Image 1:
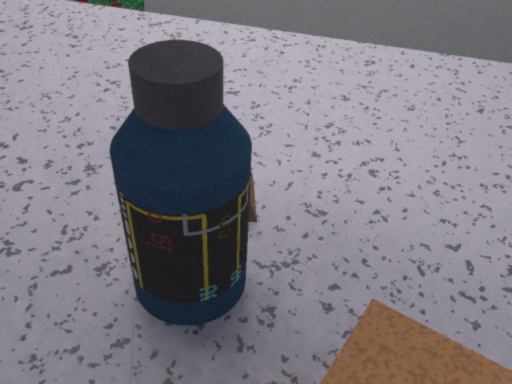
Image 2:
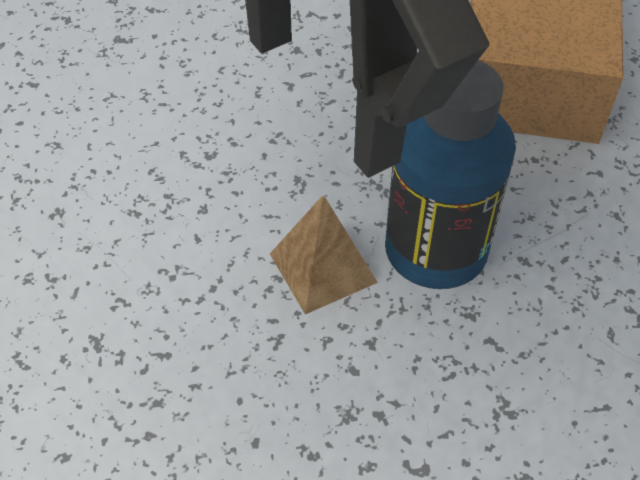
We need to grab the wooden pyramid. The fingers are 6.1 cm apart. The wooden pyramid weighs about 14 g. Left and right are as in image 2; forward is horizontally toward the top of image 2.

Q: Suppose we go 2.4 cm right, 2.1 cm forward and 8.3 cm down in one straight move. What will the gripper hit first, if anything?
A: The bottle
